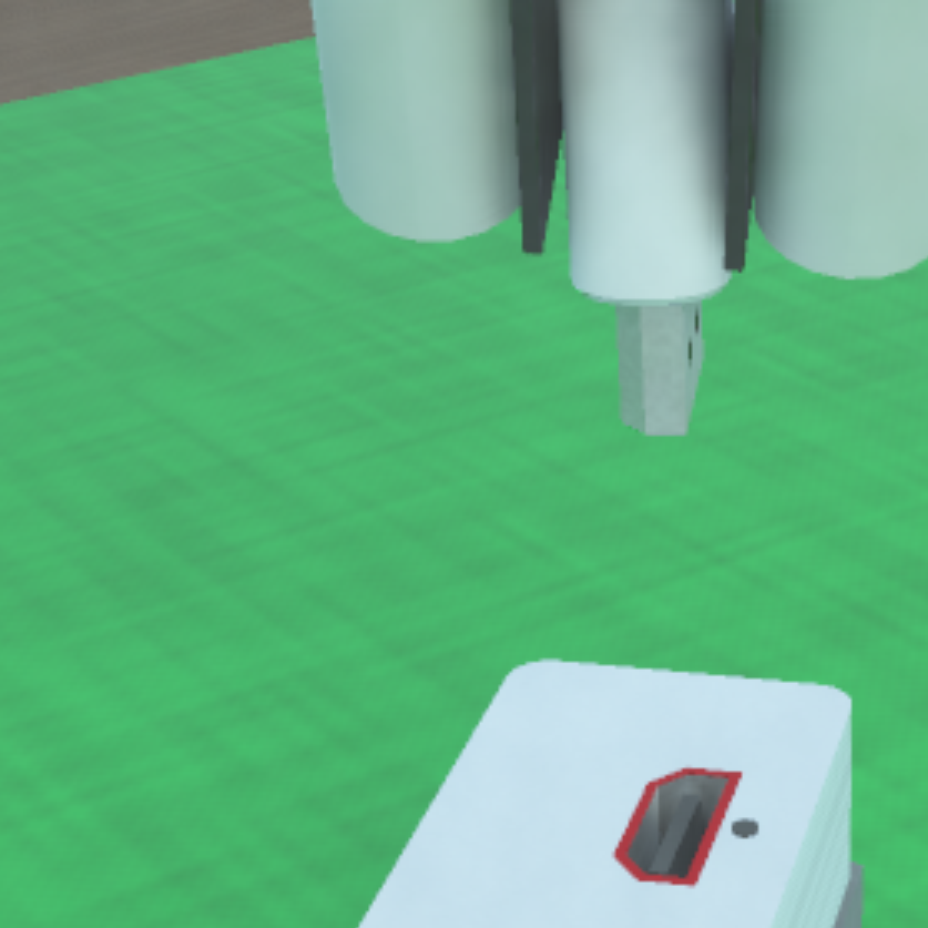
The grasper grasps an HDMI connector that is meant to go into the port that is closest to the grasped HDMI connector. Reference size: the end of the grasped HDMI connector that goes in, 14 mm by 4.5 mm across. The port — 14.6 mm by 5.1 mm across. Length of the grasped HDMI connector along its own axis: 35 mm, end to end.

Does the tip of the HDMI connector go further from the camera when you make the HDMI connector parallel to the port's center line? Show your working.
Tip at (662, 398)
20 mm back along its center line: (650, 95)
If it were straight, that would be at (653, 98)
The difference has a component of 3.6 px further from the camera
At about 4.77 px/mm, that's 3.6 / 4.77 = 0.8 mm
Its rear end leans asin(0.8 / 20) = 2° that way, so its tip points nearer to the camera
=> Yes
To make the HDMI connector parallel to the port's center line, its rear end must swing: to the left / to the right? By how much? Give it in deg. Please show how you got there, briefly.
Tip at (662, 398)
20 mm back along its center line: (650, 95)
If it were straight, that would be at (653, 98)
The difference has a component of 2.6 px to the left
At about 15.83 px/mm, that's 2.6 / 15.83 = 0.2 mm
Its rear end leans asin(0.2 / 20) = 1° that way, so its tip points to the right
=> Right, 1 deg
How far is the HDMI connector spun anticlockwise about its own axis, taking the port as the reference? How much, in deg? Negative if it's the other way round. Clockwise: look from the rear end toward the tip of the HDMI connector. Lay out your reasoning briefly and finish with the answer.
Across its tip, its midline runs from (628, 398) to (695, 398)
Matched to the port, that would run from (629, 396) to (694, 400)
So it's rolled about 8° anticlockwise
=> +8
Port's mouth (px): (675, 823)
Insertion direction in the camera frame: [0.02, 0.82, 0.57]
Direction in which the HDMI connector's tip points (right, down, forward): [0.03, 0.84, 0.54]
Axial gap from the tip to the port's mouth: 33.5 mm
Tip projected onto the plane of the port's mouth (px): (674, 824)
